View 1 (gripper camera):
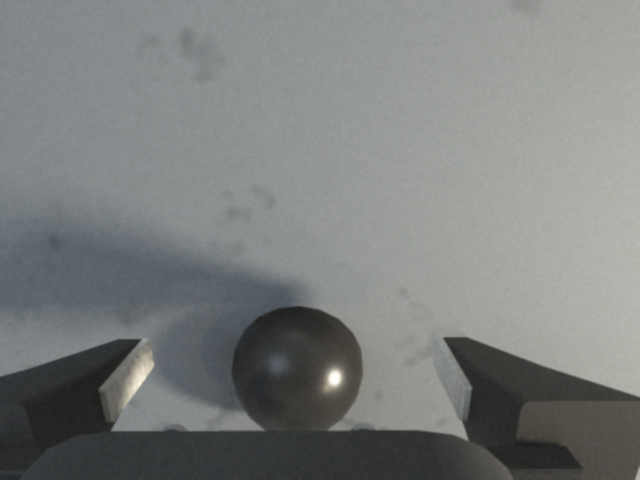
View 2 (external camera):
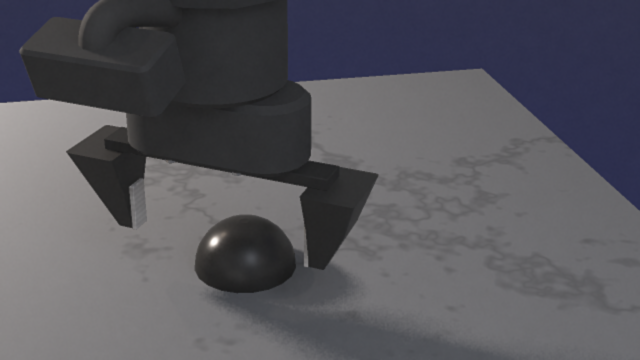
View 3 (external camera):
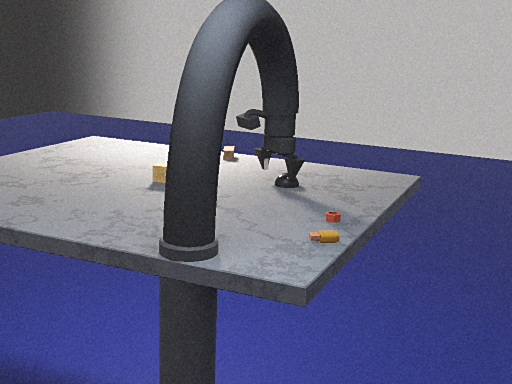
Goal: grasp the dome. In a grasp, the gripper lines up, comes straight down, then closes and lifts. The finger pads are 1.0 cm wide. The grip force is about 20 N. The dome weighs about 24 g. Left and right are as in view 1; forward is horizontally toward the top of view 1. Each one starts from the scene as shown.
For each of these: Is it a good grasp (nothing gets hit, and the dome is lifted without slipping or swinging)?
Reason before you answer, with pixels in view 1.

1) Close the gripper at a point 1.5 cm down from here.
Open fingertips: [171, 327] and [421, 326]
Their height above the table: 1.2 cm
Way in: clear.
The fingers overlap it by 0.7 cm from their tips.
They meet a corner or a slope.
That's too steep for friction to hold.
Answer: No.

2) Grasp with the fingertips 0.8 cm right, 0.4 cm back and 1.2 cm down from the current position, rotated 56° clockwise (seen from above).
Open fingertips: [239, 241] and [385, 425]
Their height above the table: 1.5 cm
Way in: clear.
The fingers overlap it by 0.9 cm from their tips.
They meet a corner or a slope.
That's too steep for friction to hold.
Answer: No.
